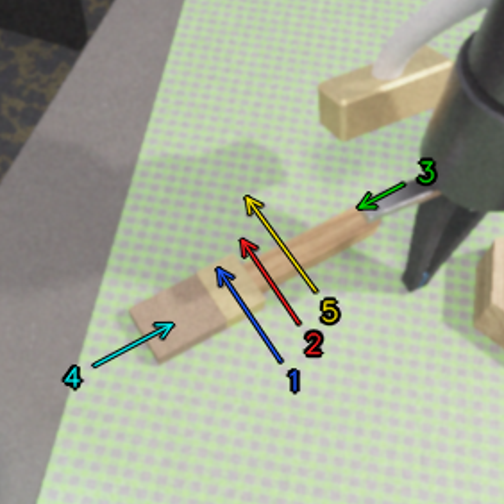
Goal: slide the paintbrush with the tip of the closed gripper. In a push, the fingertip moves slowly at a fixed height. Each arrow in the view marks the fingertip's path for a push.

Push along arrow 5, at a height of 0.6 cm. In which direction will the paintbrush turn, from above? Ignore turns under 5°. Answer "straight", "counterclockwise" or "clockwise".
counterclockwise
